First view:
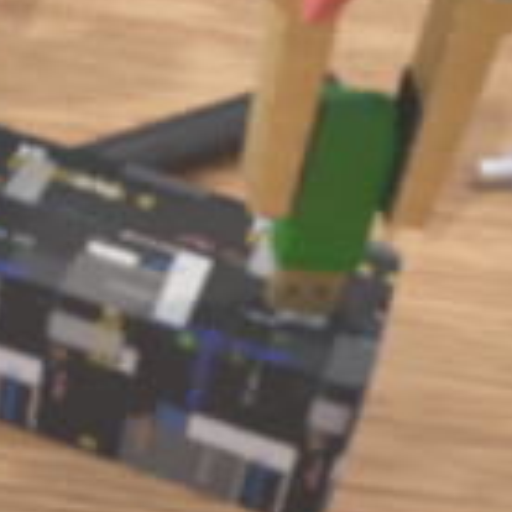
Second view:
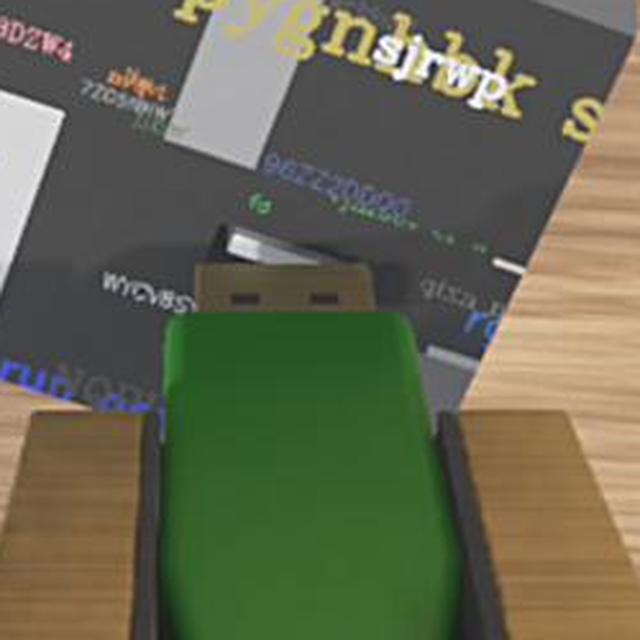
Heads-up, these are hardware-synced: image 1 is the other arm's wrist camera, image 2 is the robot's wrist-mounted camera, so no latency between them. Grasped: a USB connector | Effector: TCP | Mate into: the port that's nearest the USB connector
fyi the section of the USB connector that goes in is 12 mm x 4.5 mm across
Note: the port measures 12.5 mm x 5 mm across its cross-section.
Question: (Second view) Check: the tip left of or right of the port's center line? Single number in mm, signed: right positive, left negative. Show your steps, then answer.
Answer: Tip at (281, 291), port at (290, 279)
Gap along the axis ≈ 1.9 mm
Pushed straight in, it lands at (280, 279)
Its miss has a component of 10.6 px left
Scale that way ≈ 14.09 px/mm
Offset = 10.6 / 14.09 = 0.8 mm
Answer: -0.8
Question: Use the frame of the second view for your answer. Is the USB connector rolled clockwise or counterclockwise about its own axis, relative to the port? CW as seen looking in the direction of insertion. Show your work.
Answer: Across its tip, its midline runs from (195, 291) to (366, 291)
Matched to the port, that would run from (200, 265) to (360, 317)
So it's rolled about 20° counterclockwise
Answer: counterclockwise
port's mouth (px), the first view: (300, 313)
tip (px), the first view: (299, 305)
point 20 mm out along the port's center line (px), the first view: (324, 230)
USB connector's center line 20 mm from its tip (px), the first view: (323, 221)
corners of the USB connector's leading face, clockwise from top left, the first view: (265, 294), (329, 299), (332, 316), (268, 310)
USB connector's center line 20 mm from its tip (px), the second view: (292, 436)
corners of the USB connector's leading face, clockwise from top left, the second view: (195, 262), (367, 262), (365, 320), (195, 320)
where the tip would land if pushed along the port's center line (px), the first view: (296, 312)
